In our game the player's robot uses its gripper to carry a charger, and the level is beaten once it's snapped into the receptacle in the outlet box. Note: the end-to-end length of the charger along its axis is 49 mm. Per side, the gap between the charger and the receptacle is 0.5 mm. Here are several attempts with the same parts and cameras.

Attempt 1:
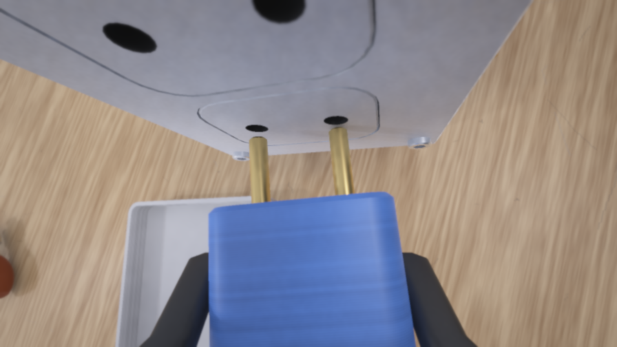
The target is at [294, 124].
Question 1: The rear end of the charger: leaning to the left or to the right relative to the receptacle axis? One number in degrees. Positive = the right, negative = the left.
+5
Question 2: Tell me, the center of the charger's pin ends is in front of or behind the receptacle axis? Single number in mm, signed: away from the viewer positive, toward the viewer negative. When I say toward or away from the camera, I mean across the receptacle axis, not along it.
+2.2
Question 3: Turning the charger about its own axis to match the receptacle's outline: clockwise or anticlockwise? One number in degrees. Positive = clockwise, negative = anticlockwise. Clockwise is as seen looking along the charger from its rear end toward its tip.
-10
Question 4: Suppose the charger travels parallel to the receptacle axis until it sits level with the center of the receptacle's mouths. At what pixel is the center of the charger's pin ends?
[297, 128]
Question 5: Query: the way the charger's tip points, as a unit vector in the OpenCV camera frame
[-0.09, -0.98, 0.19]

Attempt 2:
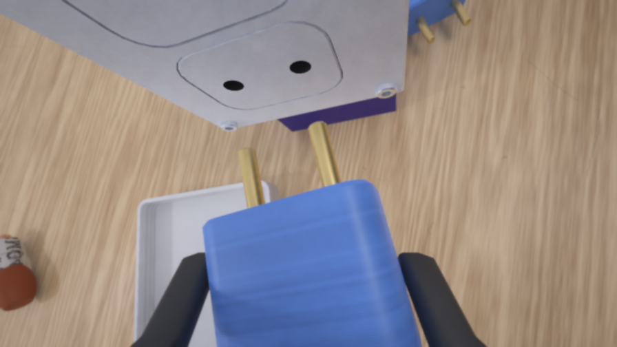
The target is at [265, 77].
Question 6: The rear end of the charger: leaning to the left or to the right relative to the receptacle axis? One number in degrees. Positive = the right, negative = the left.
+8
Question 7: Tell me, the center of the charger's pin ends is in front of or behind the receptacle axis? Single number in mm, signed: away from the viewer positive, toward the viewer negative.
-1.0
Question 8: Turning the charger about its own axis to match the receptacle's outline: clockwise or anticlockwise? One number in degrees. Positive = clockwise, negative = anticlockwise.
0
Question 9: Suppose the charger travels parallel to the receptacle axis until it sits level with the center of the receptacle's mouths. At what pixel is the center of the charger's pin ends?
[276, 74]
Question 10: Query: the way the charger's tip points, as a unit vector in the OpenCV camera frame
[-0.22, -0.95, 0.23]

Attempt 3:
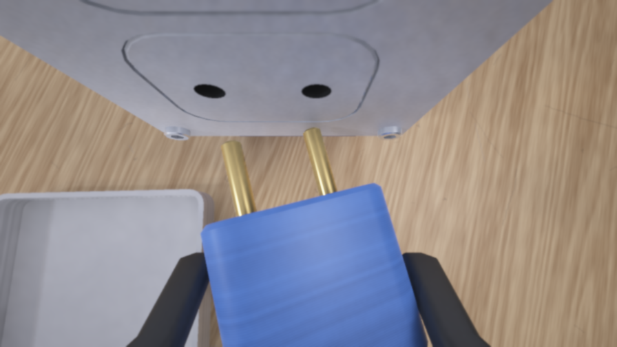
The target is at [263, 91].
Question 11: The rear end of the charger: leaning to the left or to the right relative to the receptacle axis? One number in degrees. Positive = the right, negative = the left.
+15
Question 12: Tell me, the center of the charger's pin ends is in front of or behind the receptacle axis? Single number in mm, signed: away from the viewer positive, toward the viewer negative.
+14.1
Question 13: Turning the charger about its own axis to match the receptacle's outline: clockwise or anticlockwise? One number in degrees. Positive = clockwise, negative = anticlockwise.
-16
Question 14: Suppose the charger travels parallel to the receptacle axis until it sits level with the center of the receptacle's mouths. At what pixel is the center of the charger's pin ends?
[273, 121]
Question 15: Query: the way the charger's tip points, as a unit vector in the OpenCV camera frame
[-0.25, -0.96, 0.14]

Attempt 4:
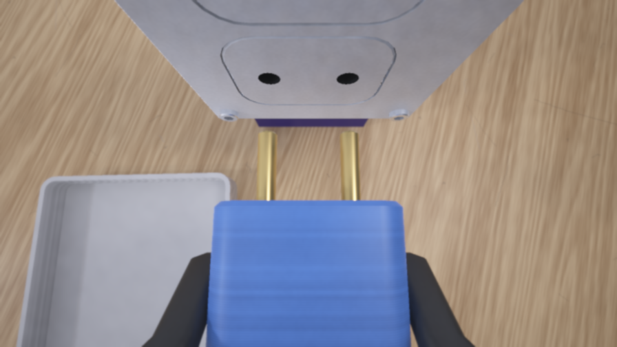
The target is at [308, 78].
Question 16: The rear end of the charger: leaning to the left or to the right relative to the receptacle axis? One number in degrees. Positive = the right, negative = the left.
0
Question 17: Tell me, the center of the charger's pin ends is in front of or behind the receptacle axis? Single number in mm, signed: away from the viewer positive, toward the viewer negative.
0.0
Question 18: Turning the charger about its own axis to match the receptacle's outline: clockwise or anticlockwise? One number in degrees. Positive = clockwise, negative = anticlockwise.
0
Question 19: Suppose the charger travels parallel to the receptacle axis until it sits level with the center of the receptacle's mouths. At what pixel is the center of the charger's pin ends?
[308, 78]
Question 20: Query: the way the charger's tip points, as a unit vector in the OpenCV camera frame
[0.00, -0.99, 0.17]

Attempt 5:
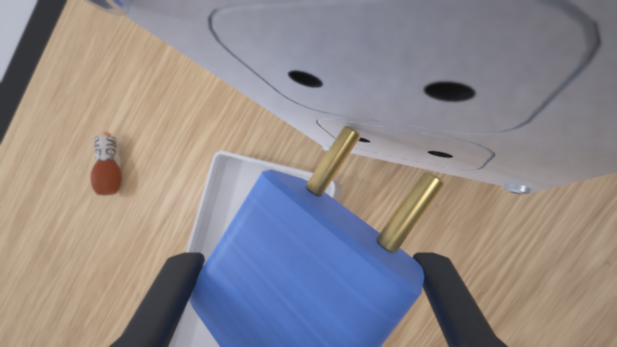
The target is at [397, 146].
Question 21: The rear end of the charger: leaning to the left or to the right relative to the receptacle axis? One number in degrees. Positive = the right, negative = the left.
-18
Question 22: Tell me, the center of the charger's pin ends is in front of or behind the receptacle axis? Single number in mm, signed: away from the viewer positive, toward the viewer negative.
-11.1
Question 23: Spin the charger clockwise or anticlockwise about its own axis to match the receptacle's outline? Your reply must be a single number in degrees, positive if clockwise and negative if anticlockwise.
+1
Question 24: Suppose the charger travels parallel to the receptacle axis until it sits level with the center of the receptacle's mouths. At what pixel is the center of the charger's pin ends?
[395, 133]
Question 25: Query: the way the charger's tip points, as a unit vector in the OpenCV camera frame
[0.54, -0.84, -0.12]

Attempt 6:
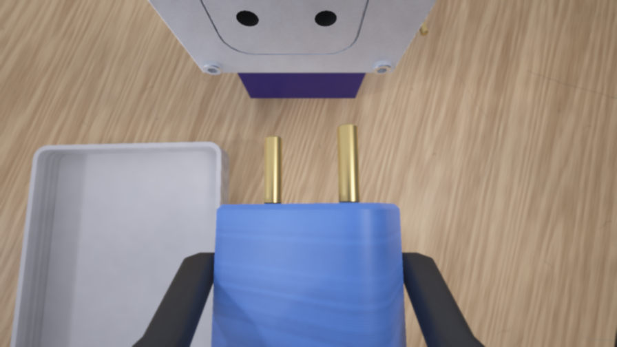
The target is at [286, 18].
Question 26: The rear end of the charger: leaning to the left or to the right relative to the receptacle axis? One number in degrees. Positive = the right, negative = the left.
0
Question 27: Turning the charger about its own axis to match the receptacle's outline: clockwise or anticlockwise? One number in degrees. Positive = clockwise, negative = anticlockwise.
+28
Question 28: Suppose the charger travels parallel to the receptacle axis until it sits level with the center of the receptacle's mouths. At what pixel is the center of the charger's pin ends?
[307, 19]
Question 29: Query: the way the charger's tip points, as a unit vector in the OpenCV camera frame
[-0.01, -0.99, 0.13]

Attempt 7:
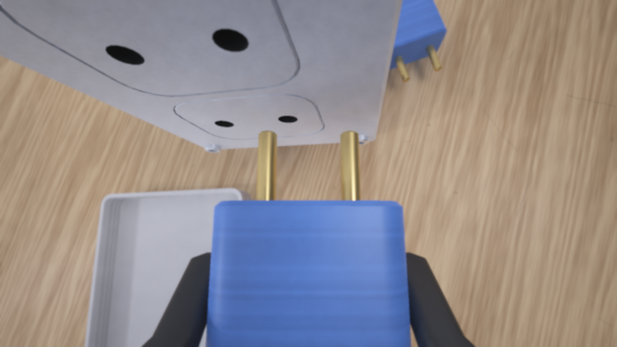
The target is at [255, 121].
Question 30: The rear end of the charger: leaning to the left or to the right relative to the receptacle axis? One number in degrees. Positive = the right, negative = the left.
0
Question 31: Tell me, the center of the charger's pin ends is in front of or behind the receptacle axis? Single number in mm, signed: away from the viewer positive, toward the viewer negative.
-13.2
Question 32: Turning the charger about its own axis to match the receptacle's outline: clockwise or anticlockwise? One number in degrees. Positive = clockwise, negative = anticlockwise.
-11
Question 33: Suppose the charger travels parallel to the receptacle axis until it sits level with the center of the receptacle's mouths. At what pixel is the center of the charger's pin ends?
[308, 104]
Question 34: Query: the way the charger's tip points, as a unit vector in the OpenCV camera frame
[0.00, -0.99, 0.17]

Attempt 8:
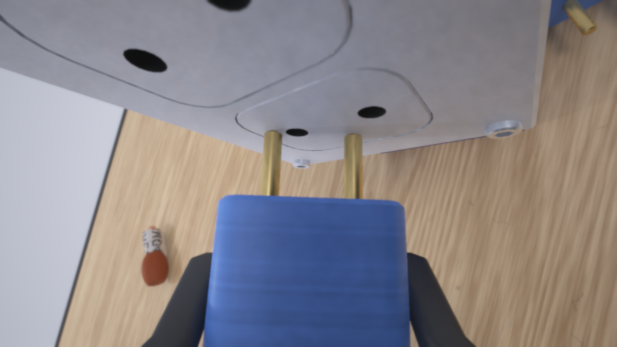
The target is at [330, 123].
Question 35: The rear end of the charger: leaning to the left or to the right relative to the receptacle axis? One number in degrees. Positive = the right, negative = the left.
0
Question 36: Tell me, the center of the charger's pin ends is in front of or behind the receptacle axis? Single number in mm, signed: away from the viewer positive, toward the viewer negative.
+6.2
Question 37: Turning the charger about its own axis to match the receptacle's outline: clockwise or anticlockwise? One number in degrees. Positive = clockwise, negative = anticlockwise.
-39
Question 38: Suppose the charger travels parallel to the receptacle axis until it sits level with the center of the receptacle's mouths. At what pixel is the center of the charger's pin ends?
[313, 133]
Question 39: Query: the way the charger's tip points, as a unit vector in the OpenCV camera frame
[0.04, -0.98, 0.21]
